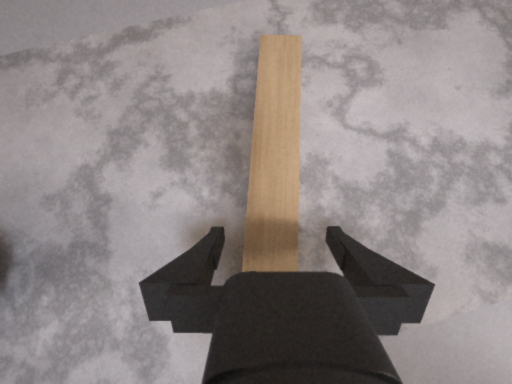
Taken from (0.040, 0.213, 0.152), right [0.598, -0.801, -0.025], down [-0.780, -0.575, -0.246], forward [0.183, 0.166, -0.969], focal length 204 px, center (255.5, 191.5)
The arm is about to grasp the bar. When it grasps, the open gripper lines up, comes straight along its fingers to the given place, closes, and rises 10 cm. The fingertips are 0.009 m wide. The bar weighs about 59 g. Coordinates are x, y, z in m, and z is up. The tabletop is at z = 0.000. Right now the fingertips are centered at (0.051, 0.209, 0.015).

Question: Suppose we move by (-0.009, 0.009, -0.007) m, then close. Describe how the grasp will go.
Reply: It's held firmly, and lifts cleanly.
